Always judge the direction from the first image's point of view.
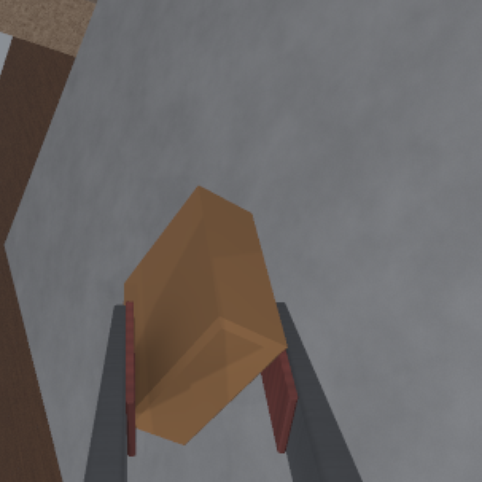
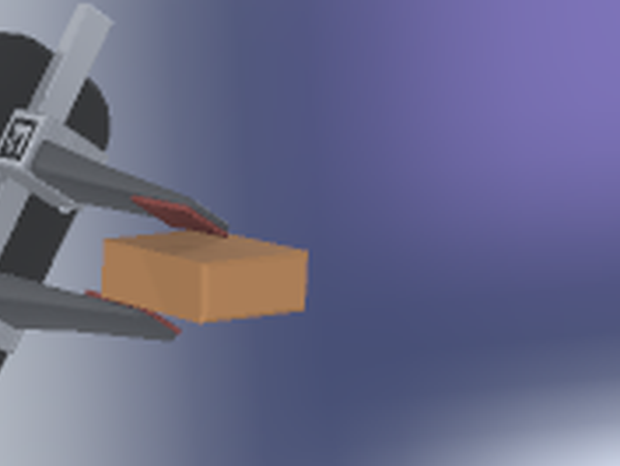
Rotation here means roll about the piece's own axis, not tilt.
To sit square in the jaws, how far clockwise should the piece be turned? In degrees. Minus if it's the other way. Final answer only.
-31
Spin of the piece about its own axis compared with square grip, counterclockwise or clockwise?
Clockwise
